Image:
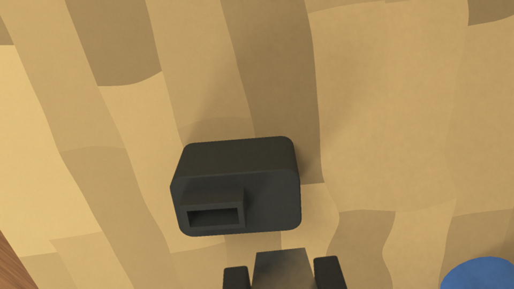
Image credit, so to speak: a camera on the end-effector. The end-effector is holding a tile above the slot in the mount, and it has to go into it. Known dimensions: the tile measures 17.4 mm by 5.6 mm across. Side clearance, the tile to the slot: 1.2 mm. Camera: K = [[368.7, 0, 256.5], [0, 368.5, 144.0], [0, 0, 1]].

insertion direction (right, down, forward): [0.00, -0.47, 0.88]
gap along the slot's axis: 16.6 mm
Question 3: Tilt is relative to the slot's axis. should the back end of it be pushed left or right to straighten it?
right
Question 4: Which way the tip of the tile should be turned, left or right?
It should be turned to the left.
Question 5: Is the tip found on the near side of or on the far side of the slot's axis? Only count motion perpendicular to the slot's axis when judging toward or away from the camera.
far side
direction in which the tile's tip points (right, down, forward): [0.04, 0.00, 1.00]
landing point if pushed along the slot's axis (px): (279, 226)
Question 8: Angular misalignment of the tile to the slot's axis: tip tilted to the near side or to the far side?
far side
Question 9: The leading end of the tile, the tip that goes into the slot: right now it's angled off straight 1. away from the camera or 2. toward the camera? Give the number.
1
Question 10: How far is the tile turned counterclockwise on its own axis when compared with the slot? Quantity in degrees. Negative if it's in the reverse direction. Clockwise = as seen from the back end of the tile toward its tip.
2.2
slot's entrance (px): (213, 217)
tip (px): (281, 257)
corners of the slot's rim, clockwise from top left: (186, 211), (237, 207), (239, 223), (190, 227)
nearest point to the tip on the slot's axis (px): (208, 248)
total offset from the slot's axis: 26.2 mm
